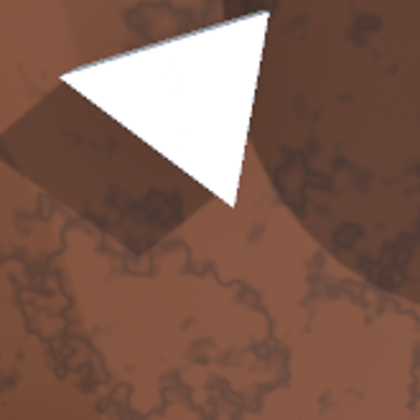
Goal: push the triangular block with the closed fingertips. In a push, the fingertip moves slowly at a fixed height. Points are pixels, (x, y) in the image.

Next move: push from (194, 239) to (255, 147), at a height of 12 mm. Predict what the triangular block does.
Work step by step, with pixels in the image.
In the image, it goes mostly up.
The center of mass is at (189, 95).
The push's line passes right of the center of mass.
Pushing up, right of the center of mass, turns it counterclockwise.
Answer: It slides, and turns counterclockwise by about 45° (seen from above).
